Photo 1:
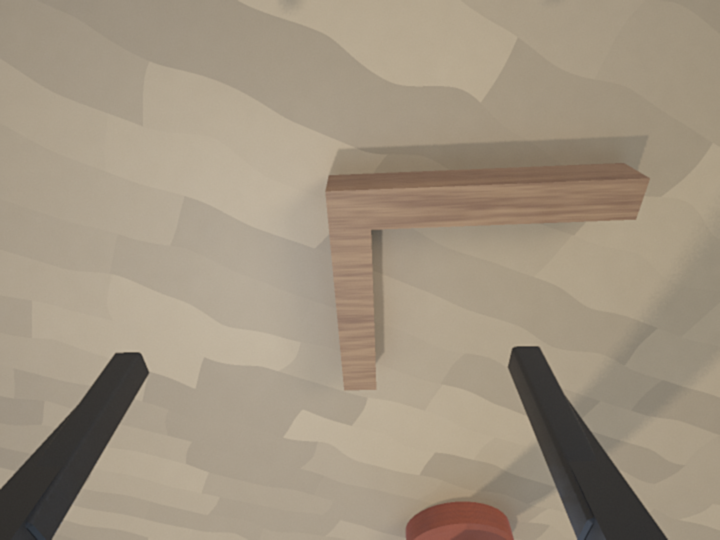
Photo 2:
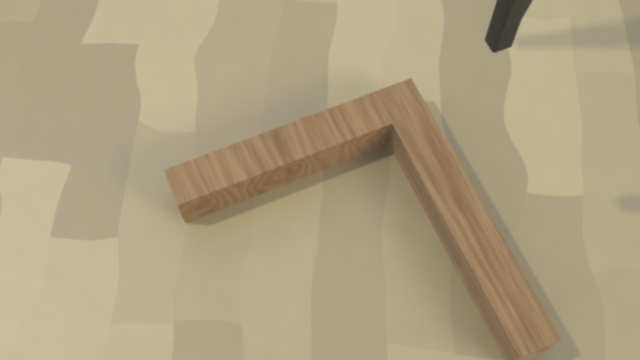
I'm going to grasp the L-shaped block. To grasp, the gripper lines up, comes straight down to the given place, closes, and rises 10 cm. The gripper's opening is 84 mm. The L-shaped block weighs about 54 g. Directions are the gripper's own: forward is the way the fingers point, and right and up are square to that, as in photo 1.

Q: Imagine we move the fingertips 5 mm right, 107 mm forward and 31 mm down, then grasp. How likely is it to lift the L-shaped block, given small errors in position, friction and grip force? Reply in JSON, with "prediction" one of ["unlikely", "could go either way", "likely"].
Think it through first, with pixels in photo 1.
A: Open fingertips: (271, 250) and (442, 247)
Their height above the table: 8 mm
Way in: clear.
The fingers overlap it by 13 mm from their tips.
Width at the pads: 18 mm
Once gripped, the pads press on it head-on.
Weight: about 54 g
Center of mass: (419, 249), 32 mm horizontally from the middle of where it's gripped
The pads can hold that.
Answer: {"prediction": "likely"}

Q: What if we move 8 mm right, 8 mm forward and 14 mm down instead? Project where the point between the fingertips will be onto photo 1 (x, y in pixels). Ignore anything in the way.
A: (363, 374)
